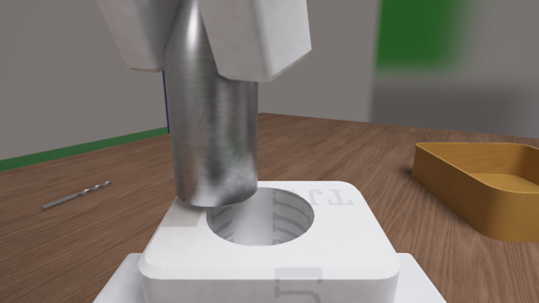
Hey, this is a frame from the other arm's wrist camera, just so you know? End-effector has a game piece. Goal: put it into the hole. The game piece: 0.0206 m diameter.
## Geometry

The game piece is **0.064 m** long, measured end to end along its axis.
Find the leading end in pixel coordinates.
x=217, y=188
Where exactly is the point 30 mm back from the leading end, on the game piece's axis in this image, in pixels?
x=212, y=67
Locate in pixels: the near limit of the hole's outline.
x=266, y=246
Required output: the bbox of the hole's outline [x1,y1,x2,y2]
[206, 187, 314, 246]
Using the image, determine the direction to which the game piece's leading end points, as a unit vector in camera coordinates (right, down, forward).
[-0.02, 0.95, 0.31]
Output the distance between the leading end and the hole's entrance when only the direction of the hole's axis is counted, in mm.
1.5 mm
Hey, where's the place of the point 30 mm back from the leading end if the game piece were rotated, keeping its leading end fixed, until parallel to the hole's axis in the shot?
x=209, y=67
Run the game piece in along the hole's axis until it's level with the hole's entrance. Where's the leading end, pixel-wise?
x=217, y=194
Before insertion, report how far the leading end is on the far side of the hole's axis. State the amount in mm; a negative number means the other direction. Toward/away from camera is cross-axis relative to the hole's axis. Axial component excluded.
9.8
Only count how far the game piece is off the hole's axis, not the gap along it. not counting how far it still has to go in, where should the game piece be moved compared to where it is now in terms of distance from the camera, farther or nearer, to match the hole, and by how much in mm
nearer, 9.8 mm
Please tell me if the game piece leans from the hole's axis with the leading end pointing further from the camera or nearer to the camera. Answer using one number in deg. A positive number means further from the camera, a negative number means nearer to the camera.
-2
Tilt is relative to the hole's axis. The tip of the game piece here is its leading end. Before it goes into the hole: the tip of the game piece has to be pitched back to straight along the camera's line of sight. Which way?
Away from the lens
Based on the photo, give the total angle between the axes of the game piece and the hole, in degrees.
2°
